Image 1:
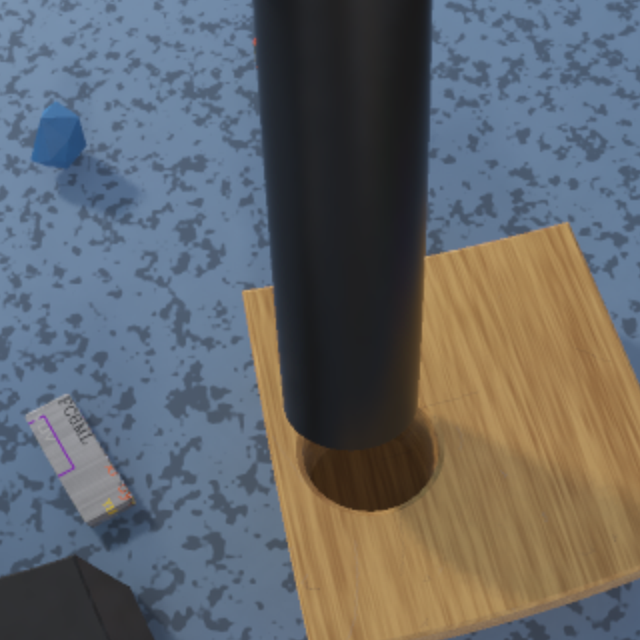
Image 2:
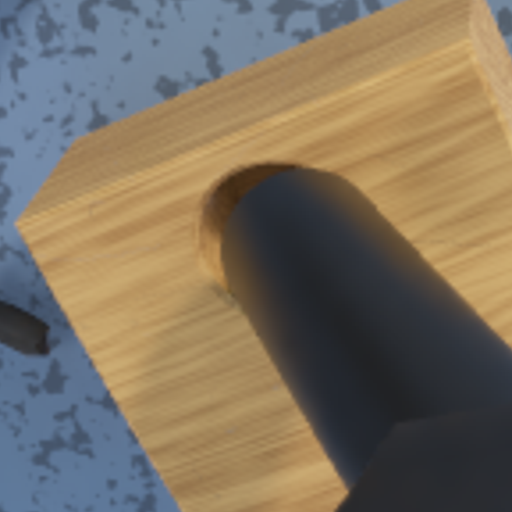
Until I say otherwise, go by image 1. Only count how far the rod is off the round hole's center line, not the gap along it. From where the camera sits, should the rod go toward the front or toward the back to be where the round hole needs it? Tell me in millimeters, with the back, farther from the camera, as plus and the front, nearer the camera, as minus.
-6 mm
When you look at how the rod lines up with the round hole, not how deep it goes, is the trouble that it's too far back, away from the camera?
Yes
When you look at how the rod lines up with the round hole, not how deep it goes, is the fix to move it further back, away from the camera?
No
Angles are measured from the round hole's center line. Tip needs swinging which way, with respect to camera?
Away from the camera.
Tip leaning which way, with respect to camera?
Toward the camera.
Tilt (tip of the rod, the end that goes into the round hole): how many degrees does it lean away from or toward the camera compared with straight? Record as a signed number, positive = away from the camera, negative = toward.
-21.5°
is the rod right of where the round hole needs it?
no
